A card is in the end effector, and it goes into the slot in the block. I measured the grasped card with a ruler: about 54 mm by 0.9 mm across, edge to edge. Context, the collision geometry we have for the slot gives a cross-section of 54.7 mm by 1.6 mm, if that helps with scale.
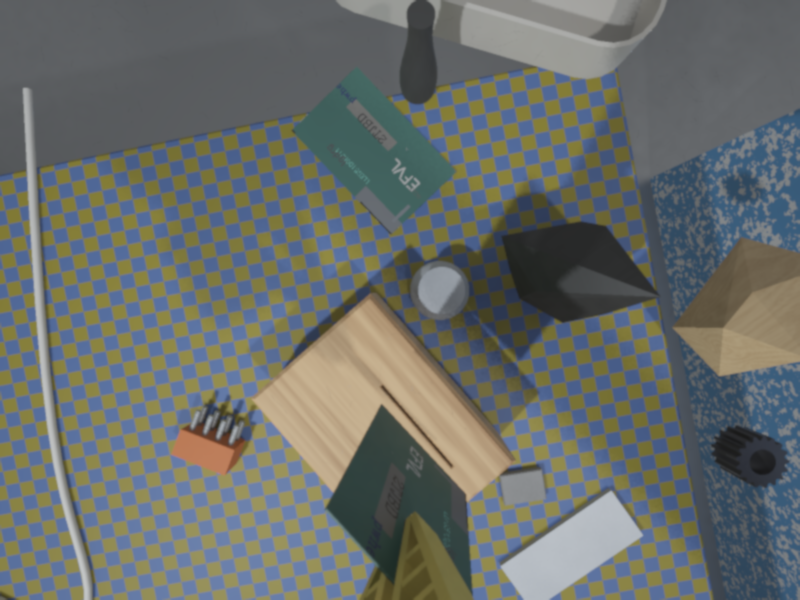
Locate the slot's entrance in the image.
(417, 426)

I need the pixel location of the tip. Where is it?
(423, 448)

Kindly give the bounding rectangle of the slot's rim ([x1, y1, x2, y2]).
[381, 385, 452, 467]

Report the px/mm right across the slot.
2.0

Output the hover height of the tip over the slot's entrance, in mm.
28.5

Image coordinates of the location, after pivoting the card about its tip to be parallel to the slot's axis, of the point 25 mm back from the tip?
(425, 472)

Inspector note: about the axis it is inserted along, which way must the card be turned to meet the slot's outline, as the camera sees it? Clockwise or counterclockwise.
clockwise

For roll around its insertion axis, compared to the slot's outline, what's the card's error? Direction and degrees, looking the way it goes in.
Counterclockwise 2°

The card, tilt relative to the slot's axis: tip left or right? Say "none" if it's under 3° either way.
Right

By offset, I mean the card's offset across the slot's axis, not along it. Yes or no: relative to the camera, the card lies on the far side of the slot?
Yes

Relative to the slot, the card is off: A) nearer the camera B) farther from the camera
B

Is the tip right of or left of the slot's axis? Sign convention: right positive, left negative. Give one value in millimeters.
2.1

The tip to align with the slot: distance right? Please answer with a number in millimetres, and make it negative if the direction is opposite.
-2.1
